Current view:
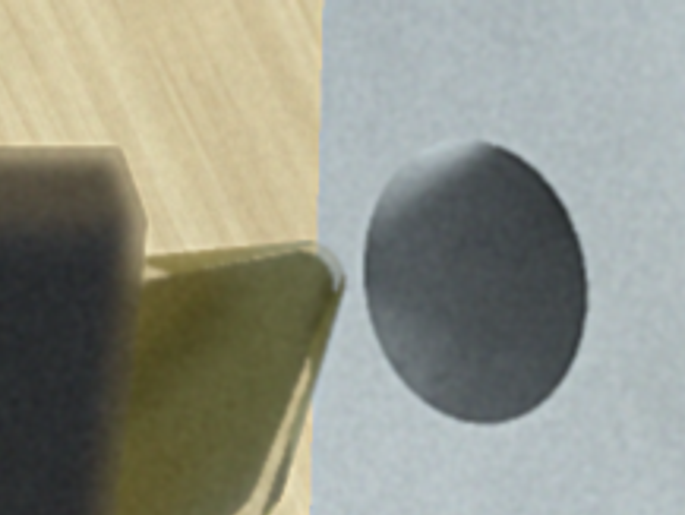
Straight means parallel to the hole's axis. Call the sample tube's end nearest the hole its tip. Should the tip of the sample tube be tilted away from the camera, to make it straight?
No
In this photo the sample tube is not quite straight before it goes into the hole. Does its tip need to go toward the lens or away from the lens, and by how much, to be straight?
Toward the lens, 6°
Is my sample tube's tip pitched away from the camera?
Yes.
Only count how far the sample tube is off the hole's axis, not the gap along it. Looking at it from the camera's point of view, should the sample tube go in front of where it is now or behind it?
behind
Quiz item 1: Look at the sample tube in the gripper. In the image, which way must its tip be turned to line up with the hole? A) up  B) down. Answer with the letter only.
B
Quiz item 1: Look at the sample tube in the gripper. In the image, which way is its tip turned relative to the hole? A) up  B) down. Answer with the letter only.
A
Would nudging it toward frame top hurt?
Yes
